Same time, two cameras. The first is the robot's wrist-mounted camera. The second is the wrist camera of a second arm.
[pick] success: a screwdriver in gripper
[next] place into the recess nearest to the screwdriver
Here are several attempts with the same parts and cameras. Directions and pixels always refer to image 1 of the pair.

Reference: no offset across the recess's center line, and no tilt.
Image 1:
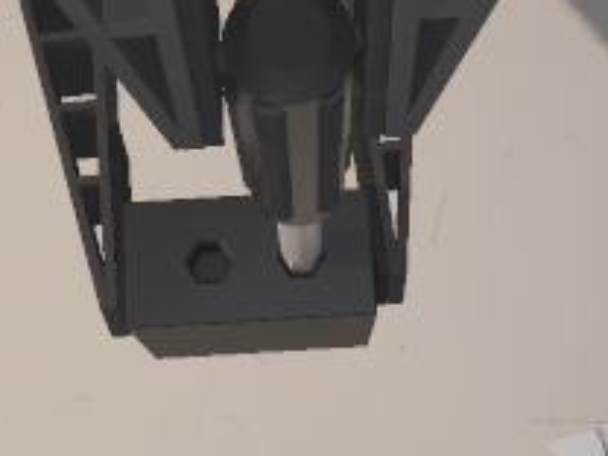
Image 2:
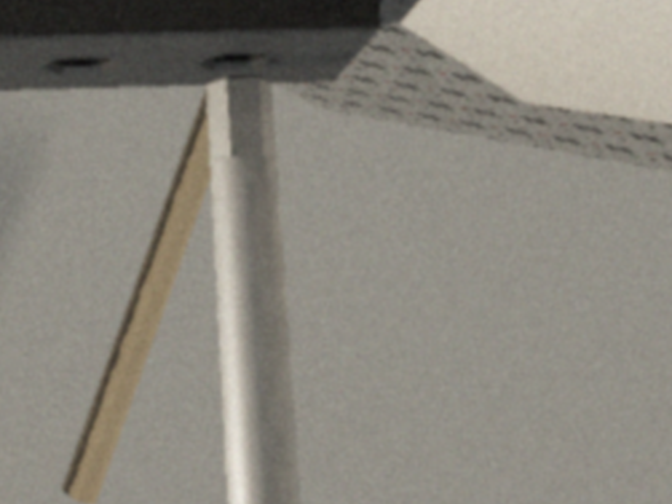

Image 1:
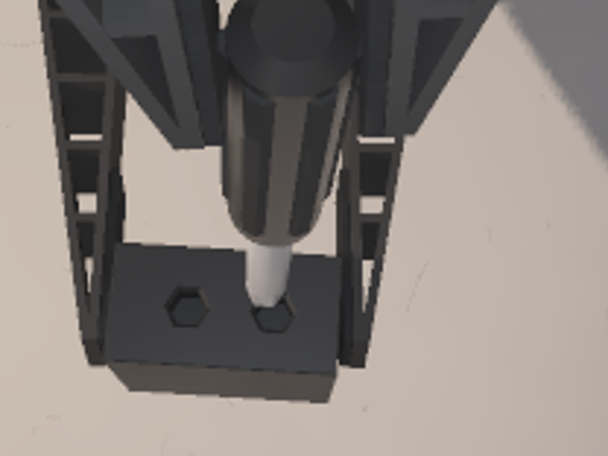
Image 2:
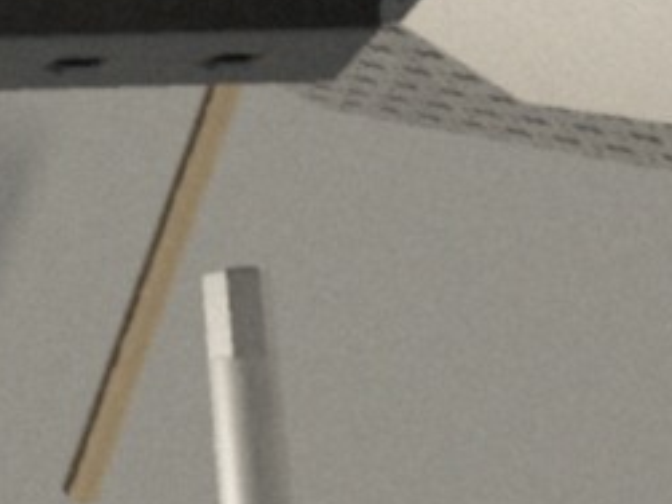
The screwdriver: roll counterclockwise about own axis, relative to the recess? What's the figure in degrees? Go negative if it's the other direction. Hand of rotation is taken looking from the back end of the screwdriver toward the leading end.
-4
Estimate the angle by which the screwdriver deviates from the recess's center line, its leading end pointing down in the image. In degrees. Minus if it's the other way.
+2
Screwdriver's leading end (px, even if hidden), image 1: x=265, y=289
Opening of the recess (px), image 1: x=273, y=312
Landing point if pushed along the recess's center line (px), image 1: x=266, y=311
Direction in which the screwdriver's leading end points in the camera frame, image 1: [-0.05, 0.37, 0.93]
